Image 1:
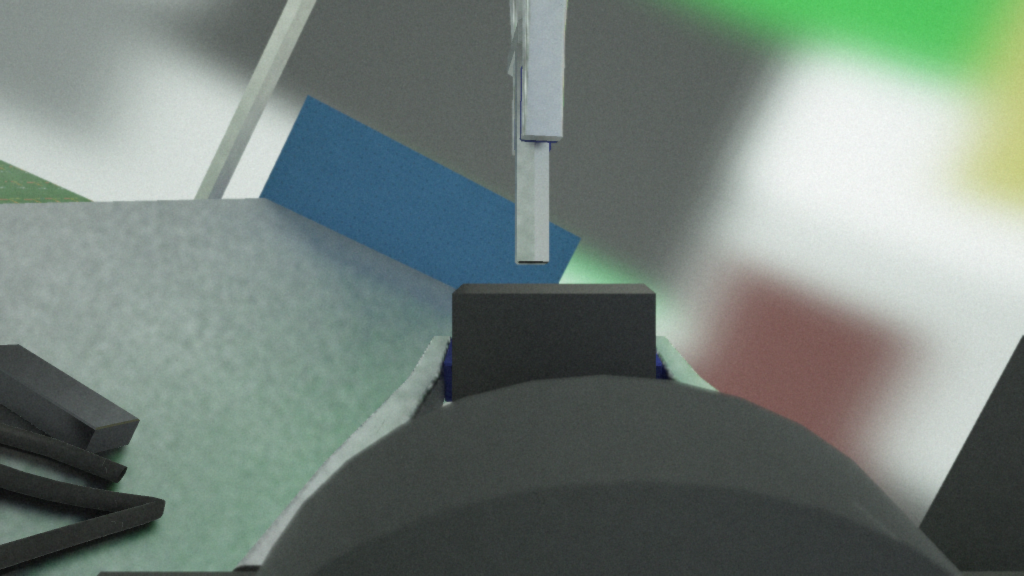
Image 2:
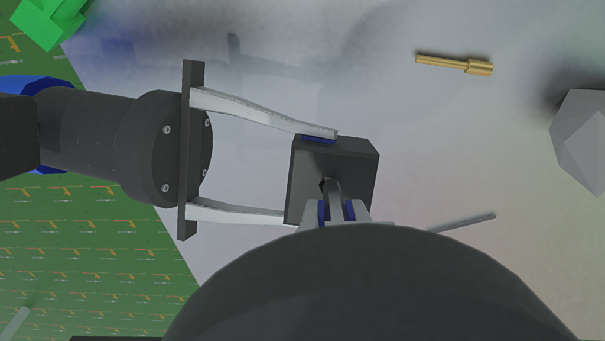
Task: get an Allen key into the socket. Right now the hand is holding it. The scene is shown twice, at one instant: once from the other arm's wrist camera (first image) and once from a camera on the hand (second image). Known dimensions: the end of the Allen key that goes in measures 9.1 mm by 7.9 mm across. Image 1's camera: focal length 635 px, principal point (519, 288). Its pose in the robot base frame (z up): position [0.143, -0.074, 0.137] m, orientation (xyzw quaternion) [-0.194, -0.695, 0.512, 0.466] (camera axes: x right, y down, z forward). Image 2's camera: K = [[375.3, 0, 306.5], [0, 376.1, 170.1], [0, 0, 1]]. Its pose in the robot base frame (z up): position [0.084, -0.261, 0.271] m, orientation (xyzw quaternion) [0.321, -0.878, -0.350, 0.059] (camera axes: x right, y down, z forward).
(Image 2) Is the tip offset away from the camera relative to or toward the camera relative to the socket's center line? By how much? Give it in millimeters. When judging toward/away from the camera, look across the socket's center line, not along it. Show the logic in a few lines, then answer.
Image 2: tip at (331, 186), socket at (328, 185)
Image 1: tip at (531, 264), socket at (536, 284)
Let g be the gap along the axis, d the offset away from image 2's camera, and s the offset to the right in image 2
s ≈ 1.3 mm
In image 2 it looks 0.6 mm out along the axis: 0.3 g + 0.95 d - 0.01 s = 0.6
In image 1 it looks 5.0 mm out along the axis: 1.0 g - 0.01 s = 5.0
Solving: g = 5.0 mm, d = -0.9 mm
Answer: toward, 0.9 mm
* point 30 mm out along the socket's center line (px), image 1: (536, 162)
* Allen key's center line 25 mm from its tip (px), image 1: (531, 163)
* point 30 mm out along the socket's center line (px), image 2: (331, 206)
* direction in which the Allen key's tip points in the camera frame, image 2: [0.02, -0.26, 0.97]
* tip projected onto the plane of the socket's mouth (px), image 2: (331, 183)
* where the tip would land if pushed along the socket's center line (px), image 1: (531, 284)
